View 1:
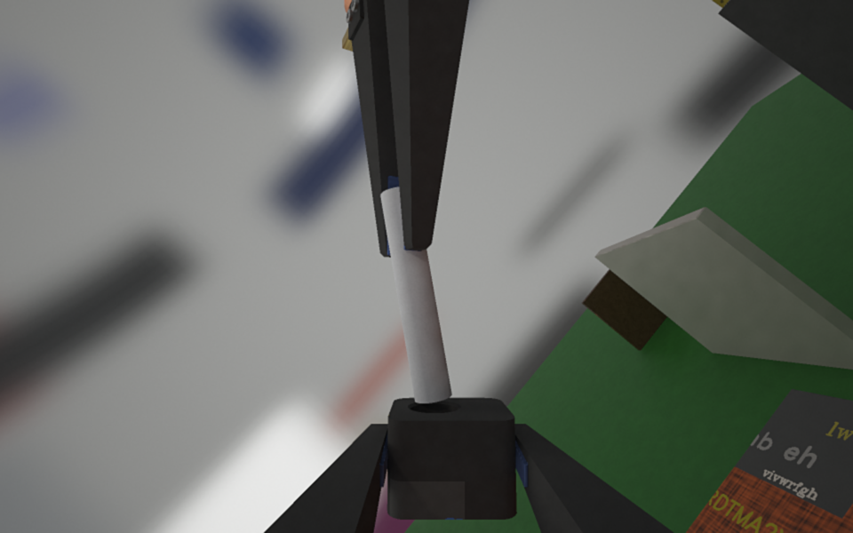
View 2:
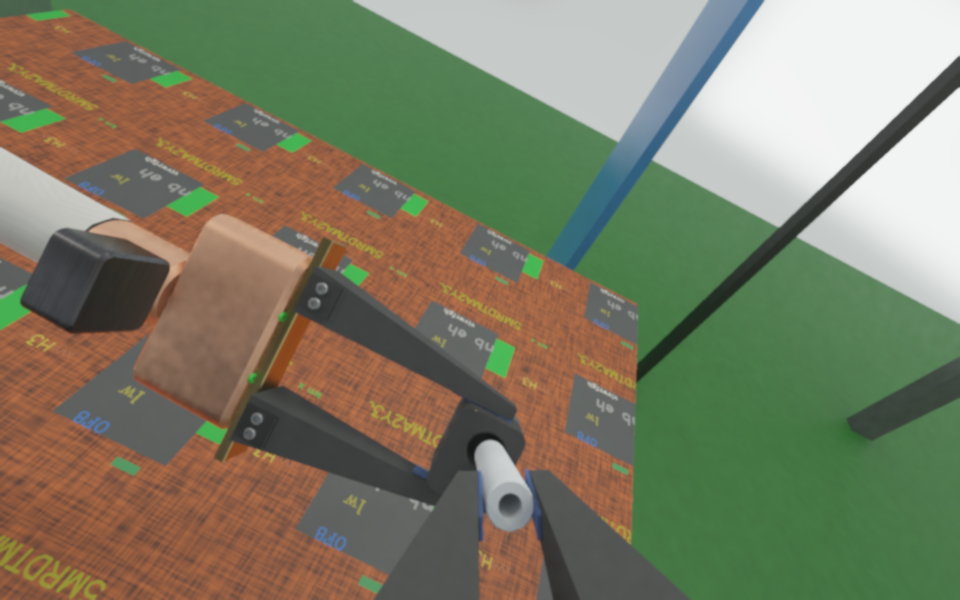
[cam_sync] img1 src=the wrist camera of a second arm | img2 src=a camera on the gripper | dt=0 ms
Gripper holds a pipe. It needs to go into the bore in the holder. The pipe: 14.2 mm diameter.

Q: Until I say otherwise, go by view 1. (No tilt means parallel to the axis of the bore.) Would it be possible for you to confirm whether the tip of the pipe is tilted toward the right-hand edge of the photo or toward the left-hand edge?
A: It is tilted toward the right-hand edge.

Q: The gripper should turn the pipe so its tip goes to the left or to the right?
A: So the tip goes to the left.

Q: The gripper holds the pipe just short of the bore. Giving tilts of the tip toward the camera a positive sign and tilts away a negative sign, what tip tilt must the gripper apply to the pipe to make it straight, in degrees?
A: +2°

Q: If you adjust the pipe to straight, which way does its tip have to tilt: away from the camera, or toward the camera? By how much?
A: Toward the camera, 2 degrees

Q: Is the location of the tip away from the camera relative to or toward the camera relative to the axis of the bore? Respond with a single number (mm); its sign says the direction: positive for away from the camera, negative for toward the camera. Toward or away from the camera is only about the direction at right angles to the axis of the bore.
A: +2

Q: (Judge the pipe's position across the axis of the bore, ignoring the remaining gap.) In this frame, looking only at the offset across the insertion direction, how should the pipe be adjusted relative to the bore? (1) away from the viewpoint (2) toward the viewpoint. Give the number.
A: 2
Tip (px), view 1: (433, 397)
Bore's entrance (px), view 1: (434, 406)
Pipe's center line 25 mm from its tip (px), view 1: (422, 331)
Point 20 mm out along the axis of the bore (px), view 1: (434, 351)
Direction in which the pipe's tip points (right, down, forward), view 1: [0.17, 0.98, -0.07]
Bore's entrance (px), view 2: (485, 452)
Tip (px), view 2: (490, 456)
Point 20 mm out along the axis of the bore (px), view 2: (486, 468)
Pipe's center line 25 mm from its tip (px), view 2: (494, 467)
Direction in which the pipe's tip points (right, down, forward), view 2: [-0.05, 0.16, 0.99]
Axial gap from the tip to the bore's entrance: 3 mm
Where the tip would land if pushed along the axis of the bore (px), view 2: (490, 454)
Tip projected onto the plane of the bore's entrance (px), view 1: (433, 405)
